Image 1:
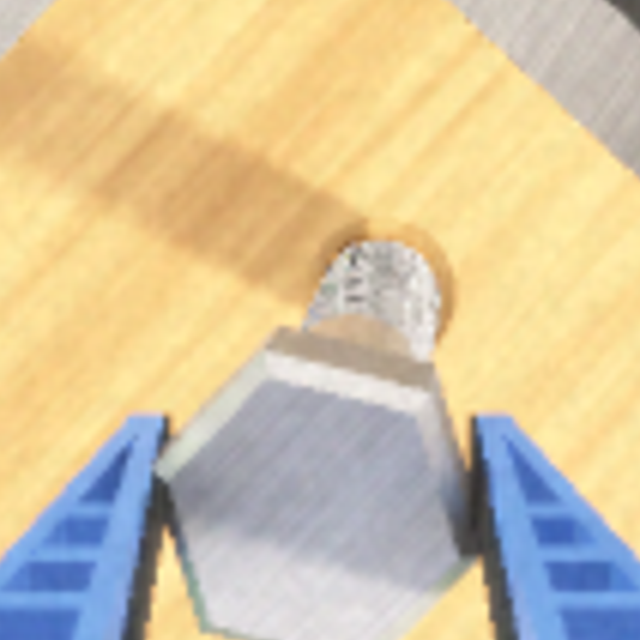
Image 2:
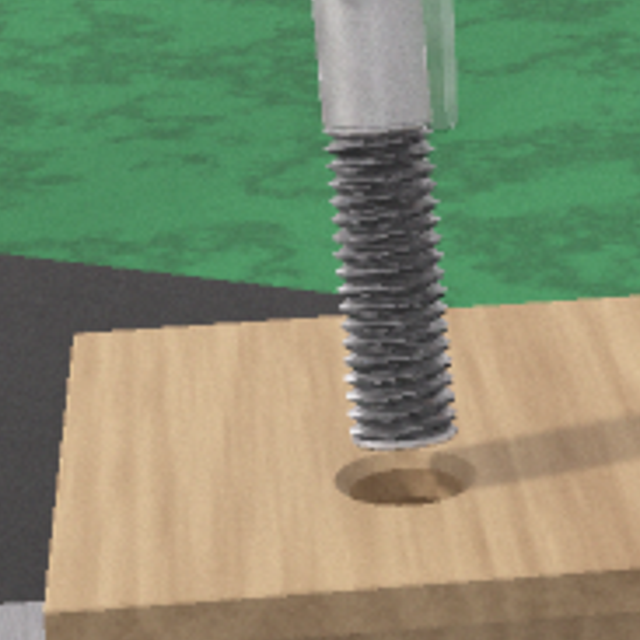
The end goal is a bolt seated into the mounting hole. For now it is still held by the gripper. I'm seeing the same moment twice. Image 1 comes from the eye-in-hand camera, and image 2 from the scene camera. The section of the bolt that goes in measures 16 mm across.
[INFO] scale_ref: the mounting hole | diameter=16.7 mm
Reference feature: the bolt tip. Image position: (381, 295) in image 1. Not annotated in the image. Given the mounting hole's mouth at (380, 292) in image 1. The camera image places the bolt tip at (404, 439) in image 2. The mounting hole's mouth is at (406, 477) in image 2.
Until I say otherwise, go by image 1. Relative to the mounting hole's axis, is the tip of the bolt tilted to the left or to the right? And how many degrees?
6 degrees right
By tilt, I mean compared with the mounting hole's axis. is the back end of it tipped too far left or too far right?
left
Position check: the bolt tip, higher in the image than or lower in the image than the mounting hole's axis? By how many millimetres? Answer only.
0.1 mm lower
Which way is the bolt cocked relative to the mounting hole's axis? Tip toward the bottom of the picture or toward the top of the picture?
Up
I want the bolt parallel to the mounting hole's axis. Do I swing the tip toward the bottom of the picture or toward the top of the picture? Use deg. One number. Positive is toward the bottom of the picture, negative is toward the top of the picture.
9
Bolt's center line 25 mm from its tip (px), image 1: (367, 340)
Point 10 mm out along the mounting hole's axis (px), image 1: (383, 297)
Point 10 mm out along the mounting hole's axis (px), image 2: (403, 412)
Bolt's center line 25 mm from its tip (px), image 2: (389, 268)
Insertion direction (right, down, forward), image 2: [0.03, 0.97, 0.26]
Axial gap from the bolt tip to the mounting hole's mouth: 5.8 mm
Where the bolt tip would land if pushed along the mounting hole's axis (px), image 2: (406, 477)
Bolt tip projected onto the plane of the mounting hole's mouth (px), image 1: (379, 293)
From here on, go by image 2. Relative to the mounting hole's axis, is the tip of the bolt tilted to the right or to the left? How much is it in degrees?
2 degrees right
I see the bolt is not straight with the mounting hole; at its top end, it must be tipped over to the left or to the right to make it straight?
It must be tipped to the right.
